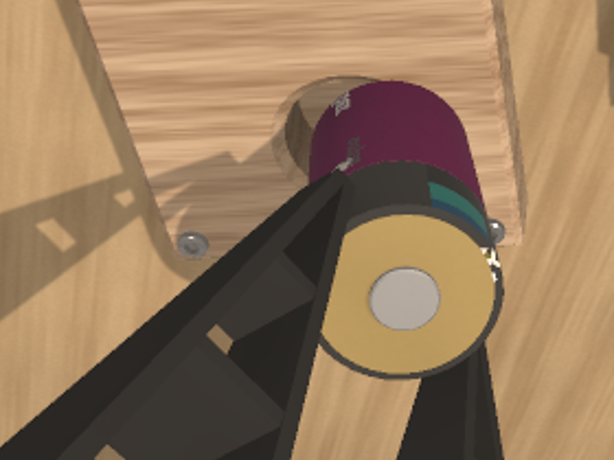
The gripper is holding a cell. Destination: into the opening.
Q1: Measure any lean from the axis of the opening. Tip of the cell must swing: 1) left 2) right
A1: 2
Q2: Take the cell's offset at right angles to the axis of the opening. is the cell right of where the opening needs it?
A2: yes
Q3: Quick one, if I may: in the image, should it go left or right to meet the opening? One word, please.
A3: left
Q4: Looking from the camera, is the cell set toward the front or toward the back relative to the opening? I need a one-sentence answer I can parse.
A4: It is set toward the front.
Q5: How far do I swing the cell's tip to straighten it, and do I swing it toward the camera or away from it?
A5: 18°, toward the camera
